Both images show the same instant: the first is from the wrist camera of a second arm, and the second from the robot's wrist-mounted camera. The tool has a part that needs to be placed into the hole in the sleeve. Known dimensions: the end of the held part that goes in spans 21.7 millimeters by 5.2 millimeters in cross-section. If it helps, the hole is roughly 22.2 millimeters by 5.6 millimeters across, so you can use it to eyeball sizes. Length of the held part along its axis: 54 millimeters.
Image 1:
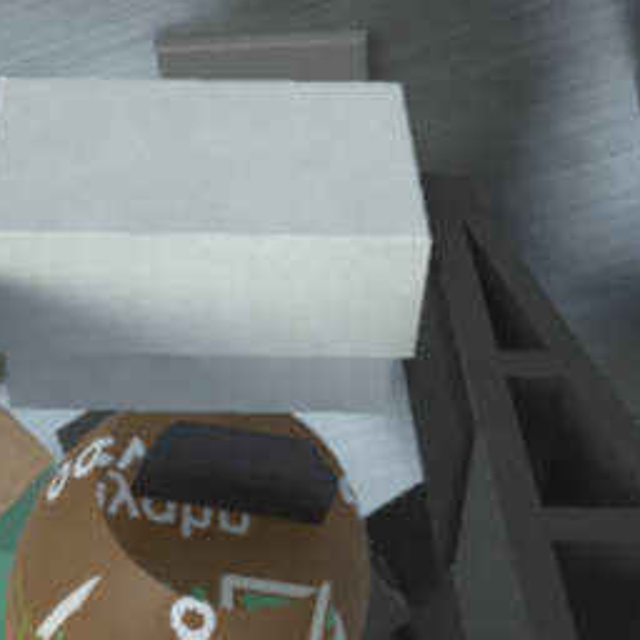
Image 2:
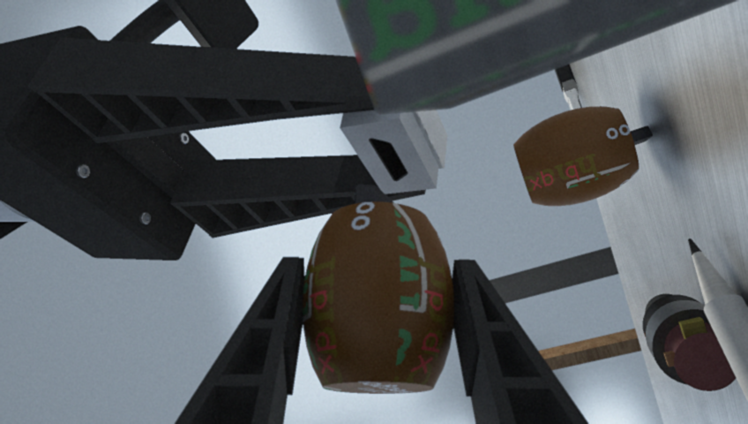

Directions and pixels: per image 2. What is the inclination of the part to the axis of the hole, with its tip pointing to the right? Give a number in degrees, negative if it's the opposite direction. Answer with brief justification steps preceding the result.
Tip at (379, 196)
50 mm back along its center line: (378, 372)
If it were straight, that would be at (350, 364)
The difference has a component of 29.0 px to the right
At about 3.94 px/mm, that's 29.0 / 3.94 = 7.4 mm
Its tail end leans asin(7.4 / 50) = 9° that way, so its tip points to the left
=> -9
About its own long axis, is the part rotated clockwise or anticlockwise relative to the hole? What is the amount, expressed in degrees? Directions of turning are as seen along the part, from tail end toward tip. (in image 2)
Anticlockwise, 2°
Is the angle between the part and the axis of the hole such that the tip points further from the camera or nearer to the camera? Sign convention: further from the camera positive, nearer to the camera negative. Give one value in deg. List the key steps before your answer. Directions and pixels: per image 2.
If it were straight, the part would be seen about 57° from end-on
It's seen about 65° from end-on
Its tail end leans 65 - 57 = 8° further from the camera, so its tip points nearer to the camera
=> -8
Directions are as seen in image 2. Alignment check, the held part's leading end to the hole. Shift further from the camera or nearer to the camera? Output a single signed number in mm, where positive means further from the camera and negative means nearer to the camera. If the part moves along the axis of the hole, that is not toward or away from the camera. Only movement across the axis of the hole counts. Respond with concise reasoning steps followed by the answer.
Image 2: tip at (379, 196), hole at (390, 159)
Image 1: tip at (243, 448), hole at (195, 337)
Let g be the gap along the axis, d the offset away from image 2's camera, and s the offset to the right in image 2
s ≈ -1.7 mm
In image 2 it looks 11.2 mm out along the axis: 0.8 g + 0.59 d = 11.2
In image 1 it looks 5.7 mm across the axis (right is positive): -0.87 d - 0.49 s = 5.7
Solving: g = 18.1 mm, d = -5.6 mm
=> 5.6
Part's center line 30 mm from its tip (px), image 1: (185, 596)
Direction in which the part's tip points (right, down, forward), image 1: [0.20, -0.74, -0.64]
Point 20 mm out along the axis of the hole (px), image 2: (382, 213)
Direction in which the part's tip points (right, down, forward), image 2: [0.01, -0.93, 0.38]
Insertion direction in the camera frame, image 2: [0.14, -0.85, 0.51]
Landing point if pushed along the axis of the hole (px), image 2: (387, 148)
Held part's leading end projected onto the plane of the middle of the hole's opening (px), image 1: (252, 330)
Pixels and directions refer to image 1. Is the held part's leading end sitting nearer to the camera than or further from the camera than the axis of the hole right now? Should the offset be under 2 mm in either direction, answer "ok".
ok
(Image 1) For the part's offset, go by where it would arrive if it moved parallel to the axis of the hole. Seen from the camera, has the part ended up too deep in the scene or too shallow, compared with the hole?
Too deep
